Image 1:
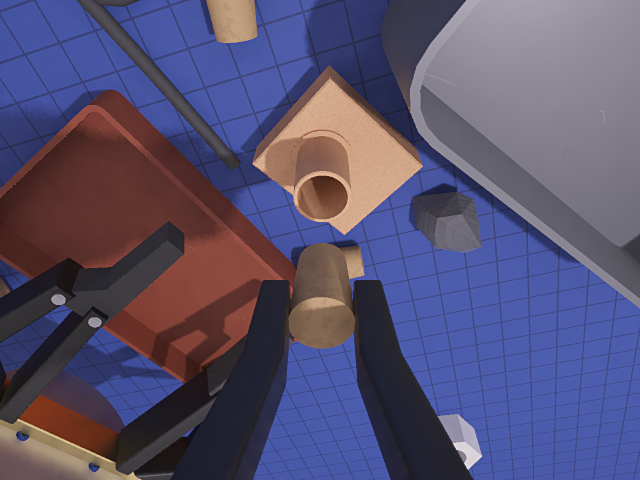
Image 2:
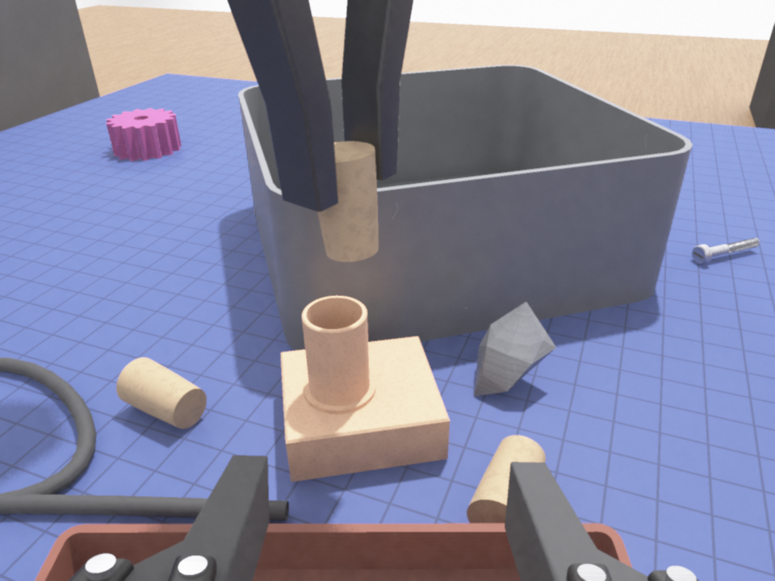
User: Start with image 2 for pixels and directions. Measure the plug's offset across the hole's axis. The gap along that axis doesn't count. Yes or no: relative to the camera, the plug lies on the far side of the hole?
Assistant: No
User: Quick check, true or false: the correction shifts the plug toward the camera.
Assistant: False
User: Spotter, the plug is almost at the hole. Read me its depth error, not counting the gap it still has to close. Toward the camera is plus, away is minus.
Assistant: +5.8 mm
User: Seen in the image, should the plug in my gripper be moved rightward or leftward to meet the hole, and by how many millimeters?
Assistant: Leftward, 6.2 mm
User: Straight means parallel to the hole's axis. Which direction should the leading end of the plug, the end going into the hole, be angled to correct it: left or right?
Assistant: left
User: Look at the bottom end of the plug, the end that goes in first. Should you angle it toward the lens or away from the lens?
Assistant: away
